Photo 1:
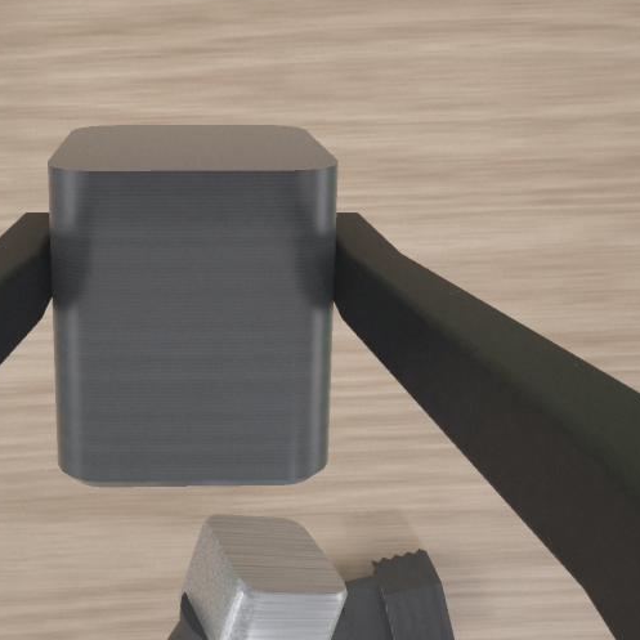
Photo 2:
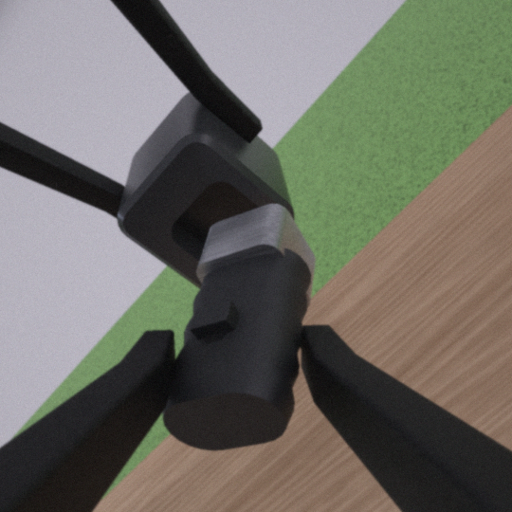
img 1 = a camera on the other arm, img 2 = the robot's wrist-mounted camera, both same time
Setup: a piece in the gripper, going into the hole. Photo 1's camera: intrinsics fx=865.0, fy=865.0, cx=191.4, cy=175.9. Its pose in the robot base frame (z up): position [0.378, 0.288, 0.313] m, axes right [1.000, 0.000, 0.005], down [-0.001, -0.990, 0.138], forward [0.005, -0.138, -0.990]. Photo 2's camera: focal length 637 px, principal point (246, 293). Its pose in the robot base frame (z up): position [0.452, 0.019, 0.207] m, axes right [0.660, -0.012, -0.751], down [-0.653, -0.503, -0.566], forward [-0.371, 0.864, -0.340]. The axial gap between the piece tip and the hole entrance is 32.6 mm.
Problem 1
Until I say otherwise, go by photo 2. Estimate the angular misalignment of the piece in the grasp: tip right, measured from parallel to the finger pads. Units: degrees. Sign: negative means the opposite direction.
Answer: 11
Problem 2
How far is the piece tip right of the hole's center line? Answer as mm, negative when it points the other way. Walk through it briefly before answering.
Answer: Tip at (263, 244), hole at (222, 230)
Gap along the axis ≈ 32.6 mm
Pushed straight in, it lands at (255, 198)
Its miss has a component of 35.8 px right
Scale that way ≈ 2.95 px/mm
Offset = 35.8 / 2.95 = 12.1 mm
So: 12.1
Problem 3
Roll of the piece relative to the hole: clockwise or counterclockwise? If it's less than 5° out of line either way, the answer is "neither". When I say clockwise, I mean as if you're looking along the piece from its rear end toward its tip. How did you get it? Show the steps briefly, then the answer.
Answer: Across its tip, its midline runs from (227, 255) to (300, 232)
Matched to the hole, that would run from (236, 264) to (292, 222)
So it's rolled about 19° clockwise
So: clockwise
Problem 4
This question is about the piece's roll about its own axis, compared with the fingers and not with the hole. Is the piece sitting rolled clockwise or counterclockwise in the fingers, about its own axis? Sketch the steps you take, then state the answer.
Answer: Across its tip, its midline runs from (227, 255) to (300, 232)
Square in the fingers, that would run from (222, 240) to (304, 248)
So it's rolled about 28° counterclockwise
So: counterclockwise
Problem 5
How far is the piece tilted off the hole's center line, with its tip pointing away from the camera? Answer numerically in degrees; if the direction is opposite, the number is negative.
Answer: -11
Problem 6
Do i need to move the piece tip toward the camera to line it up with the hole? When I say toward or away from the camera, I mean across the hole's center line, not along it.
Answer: no
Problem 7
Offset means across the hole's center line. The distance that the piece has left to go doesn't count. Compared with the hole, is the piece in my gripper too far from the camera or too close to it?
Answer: It's too close to the camera.
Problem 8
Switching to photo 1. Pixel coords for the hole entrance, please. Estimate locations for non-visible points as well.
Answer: (196, 406)
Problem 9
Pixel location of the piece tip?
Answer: (275, 552)
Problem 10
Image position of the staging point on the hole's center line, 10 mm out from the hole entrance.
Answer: (196, 452)
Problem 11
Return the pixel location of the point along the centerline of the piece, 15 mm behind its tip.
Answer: (252, 614)
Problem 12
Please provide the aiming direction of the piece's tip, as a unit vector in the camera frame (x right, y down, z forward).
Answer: [0.29, -0.94, -0.16]
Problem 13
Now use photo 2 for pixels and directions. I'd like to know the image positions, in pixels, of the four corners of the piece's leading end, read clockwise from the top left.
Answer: (207, 225), (281, 199), (318, 262), (247, 283)
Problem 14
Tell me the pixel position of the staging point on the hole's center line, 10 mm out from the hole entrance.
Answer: (223, 244)
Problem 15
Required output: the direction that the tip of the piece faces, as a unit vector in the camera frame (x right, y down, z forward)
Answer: [0.16, -0.69, 0.71]
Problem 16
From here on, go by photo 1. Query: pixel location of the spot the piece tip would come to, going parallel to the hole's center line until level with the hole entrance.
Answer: (278, 404)
